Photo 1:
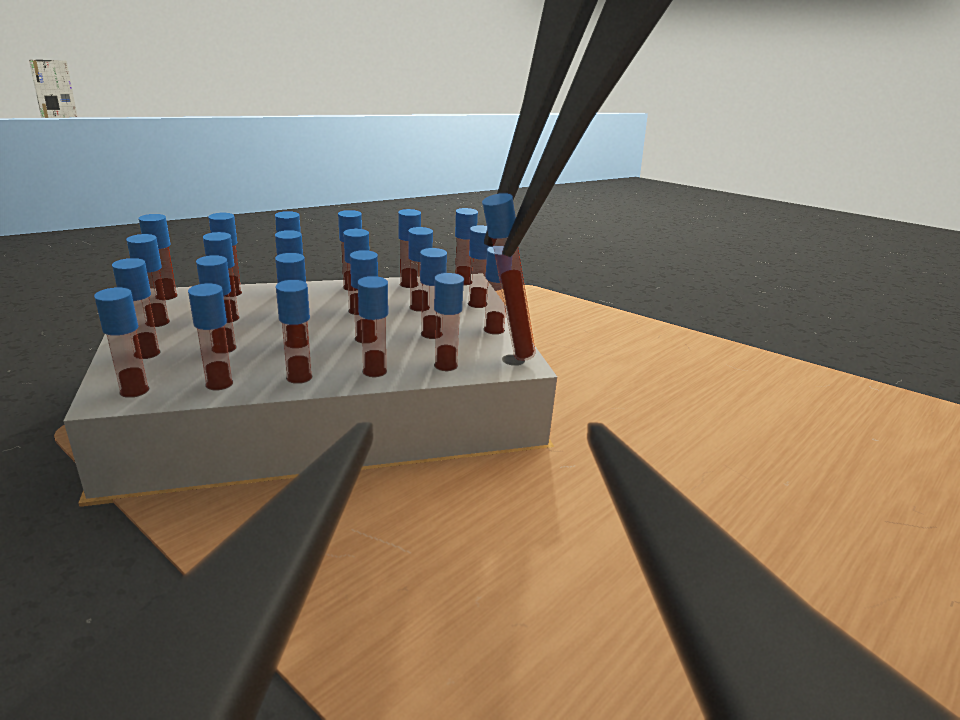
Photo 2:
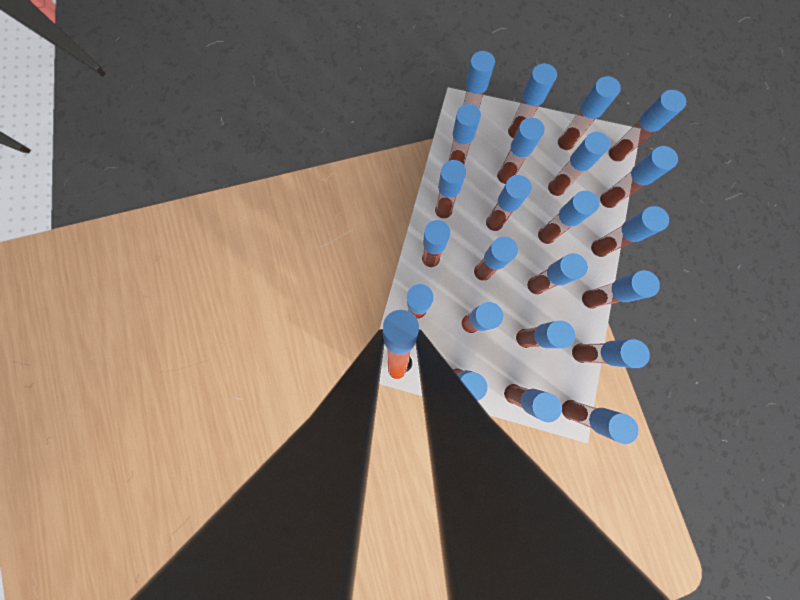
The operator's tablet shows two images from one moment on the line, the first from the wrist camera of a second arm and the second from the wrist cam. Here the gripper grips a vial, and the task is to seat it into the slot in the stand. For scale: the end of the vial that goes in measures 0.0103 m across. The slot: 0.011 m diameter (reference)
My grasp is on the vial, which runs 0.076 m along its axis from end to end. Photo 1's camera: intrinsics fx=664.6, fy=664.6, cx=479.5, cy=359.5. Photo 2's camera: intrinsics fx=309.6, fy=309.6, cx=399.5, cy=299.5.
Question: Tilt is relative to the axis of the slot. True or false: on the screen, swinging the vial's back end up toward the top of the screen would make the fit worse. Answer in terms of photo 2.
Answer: True
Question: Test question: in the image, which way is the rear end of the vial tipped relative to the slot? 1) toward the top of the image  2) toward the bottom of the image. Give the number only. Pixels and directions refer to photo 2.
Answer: 1
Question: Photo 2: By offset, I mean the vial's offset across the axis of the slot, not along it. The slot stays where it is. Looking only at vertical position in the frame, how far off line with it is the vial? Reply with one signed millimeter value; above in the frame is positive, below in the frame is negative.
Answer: -3.9 mm
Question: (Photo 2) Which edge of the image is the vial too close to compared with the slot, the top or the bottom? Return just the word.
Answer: bottom
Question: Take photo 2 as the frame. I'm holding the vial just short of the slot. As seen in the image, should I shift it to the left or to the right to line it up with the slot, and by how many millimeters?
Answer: To the right, 3.4 mm
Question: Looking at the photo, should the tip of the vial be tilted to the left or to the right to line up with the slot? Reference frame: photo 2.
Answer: To the right.
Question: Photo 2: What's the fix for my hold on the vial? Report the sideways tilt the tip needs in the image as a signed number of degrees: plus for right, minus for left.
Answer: 3°
